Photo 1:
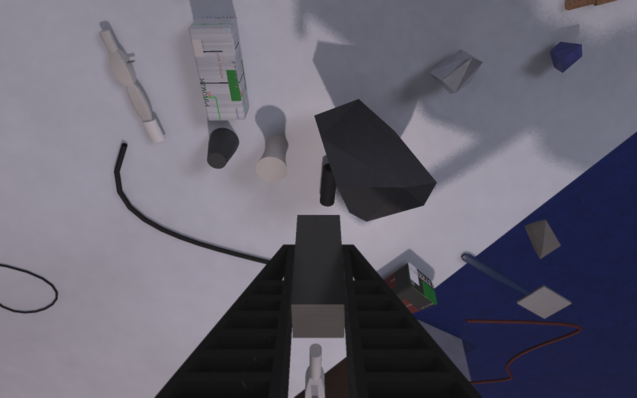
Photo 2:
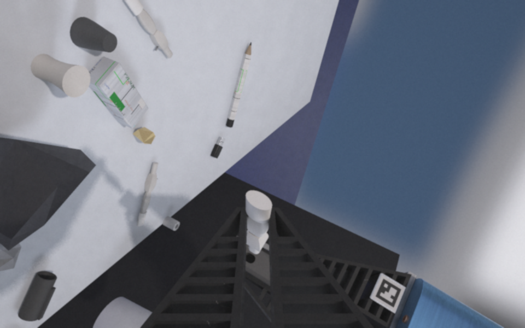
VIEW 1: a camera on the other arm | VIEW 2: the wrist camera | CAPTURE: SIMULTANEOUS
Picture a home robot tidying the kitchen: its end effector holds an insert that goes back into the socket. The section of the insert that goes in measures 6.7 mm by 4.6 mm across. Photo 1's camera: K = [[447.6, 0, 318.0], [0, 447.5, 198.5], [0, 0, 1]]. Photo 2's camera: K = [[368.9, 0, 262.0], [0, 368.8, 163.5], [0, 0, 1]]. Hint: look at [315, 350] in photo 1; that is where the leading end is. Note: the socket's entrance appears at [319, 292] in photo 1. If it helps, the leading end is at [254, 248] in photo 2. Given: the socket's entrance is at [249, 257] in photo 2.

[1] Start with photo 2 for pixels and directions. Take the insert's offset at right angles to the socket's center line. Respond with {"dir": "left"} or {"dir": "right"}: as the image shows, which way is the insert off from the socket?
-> {"dir": "right"}
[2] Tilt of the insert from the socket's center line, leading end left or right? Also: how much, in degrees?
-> 1.6 degrees left
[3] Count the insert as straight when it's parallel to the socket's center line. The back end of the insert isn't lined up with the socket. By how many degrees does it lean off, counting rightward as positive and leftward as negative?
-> +1.6°
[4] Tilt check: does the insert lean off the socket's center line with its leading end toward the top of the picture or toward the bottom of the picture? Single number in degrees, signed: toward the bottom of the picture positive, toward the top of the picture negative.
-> 0.2
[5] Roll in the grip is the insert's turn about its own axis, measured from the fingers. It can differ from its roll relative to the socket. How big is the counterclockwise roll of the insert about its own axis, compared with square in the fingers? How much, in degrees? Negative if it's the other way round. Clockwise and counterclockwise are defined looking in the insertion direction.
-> -31.7
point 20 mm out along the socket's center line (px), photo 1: [319, 331]
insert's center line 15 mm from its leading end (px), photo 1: [315, 375]
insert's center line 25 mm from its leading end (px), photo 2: [255, 237]
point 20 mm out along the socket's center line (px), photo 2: [248, 251]
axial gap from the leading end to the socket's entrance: 26.9 mm
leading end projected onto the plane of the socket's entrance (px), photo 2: [254, 258]
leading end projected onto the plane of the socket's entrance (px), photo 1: [315, 299]
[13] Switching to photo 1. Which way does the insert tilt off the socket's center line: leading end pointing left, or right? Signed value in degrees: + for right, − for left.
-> 1.0
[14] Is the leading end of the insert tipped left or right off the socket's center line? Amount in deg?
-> 1.0 degrees right
